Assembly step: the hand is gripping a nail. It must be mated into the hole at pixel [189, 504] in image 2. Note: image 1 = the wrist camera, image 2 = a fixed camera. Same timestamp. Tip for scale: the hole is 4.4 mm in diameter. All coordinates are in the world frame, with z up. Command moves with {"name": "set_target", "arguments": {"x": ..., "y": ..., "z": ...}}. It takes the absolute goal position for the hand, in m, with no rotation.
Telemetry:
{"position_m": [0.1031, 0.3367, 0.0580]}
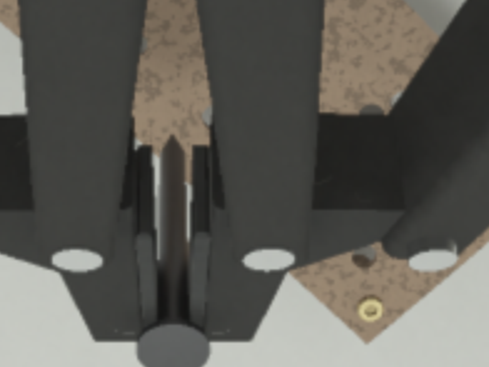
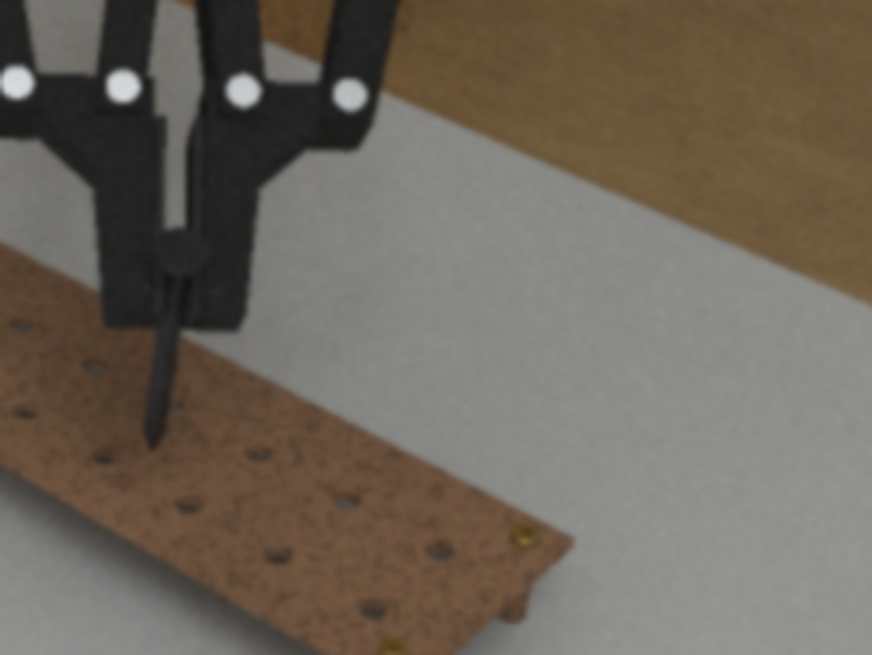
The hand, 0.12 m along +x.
{"name": "set_target", "arguments": {"x": 0.2231, "y": 0.3367, "z": 0.0580}}
